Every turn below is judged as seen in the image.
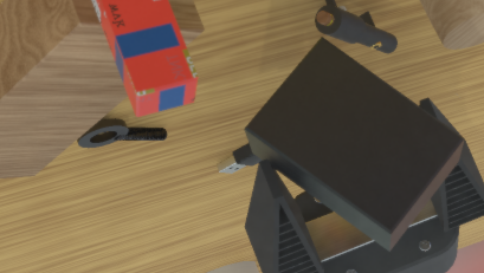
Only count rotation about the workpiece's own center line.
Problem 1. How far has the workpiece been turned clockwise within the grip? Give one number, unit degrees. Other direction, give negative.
-32
